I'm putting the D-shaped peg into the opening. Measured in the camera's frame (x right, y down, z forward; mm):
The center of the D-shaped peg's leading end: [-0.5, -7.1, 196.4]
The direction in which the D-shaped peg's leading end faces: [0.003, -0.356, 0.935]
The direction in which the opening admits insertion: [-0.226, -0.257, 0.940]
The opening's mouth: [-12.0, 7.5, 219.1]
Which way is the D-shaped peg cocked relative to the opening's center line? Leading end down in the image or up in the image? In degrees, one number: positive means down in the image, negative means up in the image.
-6

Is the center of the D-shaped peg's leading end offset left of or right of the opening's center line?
right

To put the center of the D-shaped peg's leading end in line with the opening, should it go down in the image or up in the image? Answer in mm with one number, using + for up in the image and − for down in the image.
-20

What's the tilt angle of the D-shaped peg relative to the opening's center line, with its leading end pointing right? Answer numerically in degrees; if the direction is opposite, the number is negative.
13
